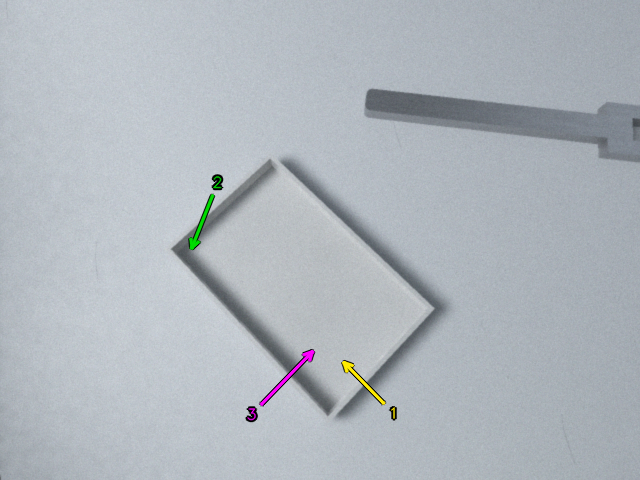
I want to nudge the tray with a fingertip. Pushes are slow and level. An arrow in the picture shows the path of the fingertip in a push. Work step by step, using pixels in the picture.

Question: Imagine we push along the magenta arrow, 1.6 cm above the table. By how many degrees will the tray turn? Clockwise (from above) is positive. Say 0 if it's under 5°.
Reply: Center of mass: (297, 280)
Path: (261, 404) to (312, 351)
Looking along the push, its line passes 5.5 cm right of the center of mass.
Pushing on the right turns it counterclockwise.
Answer: -12
